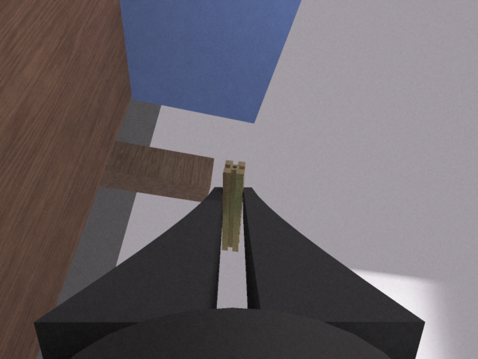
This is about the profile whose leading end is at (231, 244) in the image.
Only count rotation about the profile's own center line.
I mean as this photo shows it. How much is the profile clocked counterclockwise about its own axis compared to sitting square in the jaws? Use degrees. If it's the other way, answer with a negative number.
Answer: -7.0

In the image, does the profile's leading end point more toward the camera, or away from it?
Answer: away
